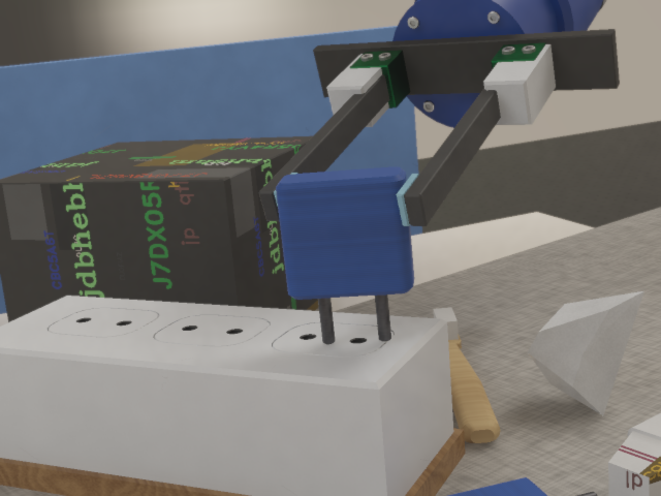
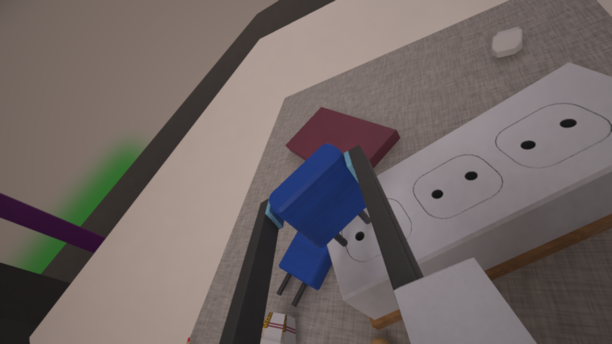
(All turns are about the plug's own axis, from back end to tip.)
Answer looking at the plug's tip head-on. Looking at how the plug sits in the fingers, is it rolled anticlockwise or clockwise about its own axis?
Clockwise
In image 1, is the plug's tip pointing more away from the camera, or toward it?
Away
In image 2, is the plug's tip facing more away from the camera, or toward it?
Away
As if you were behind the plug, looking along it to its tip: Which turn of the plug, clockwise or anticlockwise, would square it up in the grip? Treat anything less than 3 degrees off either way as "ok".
Clockwise
